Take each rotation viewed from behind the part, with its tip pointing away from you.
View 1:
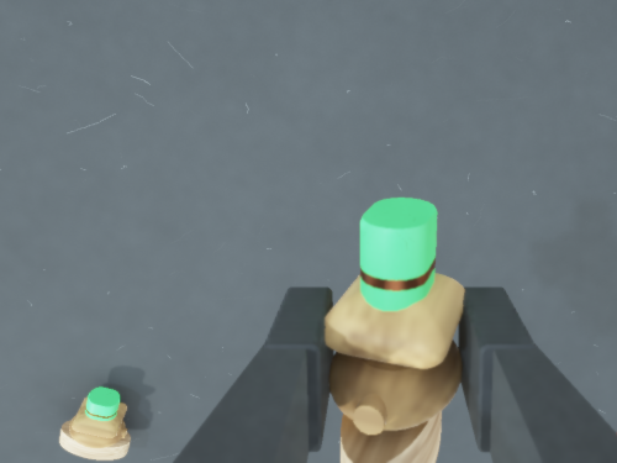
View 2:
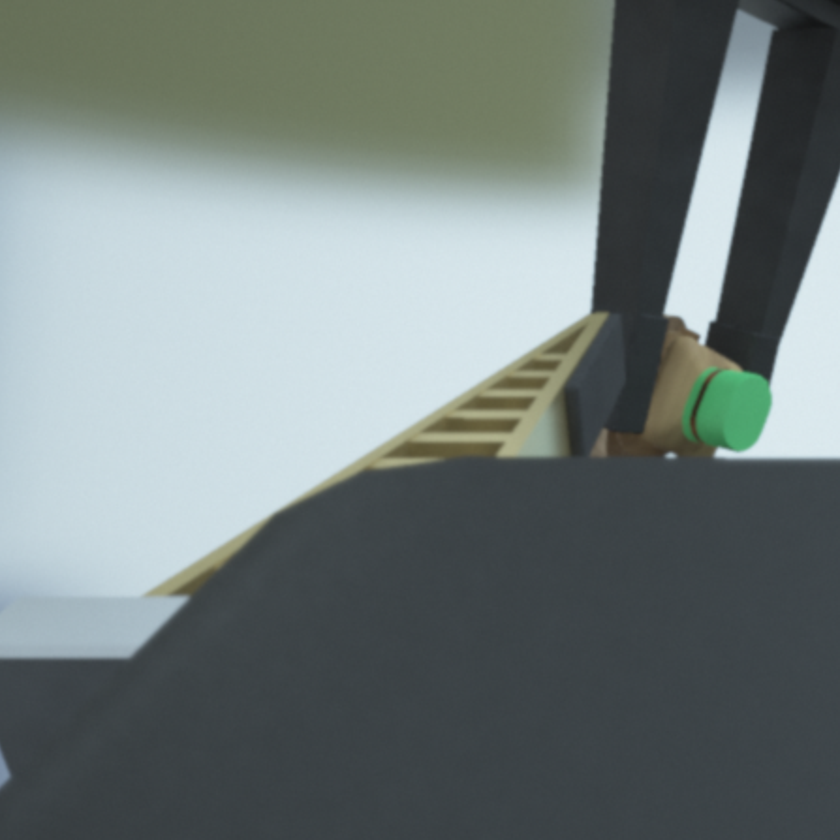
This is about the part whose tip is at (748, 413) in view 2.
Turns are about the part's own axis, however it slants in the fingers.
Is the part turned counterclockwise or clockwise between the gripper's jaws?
counterclockwise
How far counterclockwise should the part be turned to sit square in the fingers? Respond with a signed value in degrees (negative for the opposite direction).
-17
